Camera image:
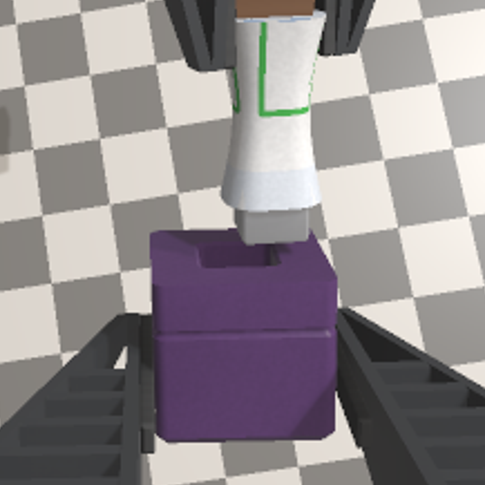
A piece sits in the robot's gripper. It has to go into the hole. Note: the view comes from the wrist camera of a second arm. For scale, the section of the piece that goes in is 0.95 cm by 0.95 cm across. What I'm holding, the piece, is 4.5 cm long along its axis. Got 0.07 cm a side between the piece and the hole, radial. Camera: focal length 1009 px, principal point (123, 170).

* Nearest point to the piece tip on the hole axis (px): (236, 236)
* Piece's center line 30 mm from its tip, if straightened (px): (269, 25)
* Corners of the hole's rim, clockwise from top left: (197, 243), (269, 241), (278, 264), (201, 267)
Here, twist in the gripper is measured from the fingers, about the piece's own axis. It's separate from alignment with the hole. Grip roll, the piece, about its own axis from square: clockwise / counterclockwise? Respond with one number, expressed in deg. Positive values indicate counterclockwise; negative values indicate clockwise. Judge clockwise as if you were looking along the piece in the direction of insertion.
-18.4
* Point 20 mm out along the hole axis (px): (235, 118)
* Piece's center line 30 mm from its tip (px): (271, 28)
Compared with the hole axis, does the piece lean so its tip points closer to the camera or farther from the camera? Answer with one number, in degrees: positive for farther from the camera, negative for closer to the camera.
4.3
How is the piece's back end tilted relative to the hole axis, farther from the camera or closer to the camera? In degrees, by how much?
Closer, 4.3 deg
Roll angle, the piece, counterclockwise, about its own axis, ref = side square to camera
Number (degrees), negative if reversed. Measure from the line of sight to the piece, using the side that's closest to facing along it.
11.1
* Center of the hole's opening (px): (236, 253)
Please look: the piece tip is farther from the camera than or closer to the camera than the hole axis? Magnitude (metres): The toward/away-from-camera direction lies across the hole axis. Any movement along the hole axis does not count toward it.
Farther, 0.0023 m
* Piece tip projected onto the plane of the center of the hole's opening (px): (270, 249)
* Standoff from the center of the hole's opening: 0.0027 m
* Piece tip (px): (270, 231)
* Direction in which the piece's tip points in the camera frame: [0.04, 0.95, 0.31]
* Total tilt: 4.3 deg
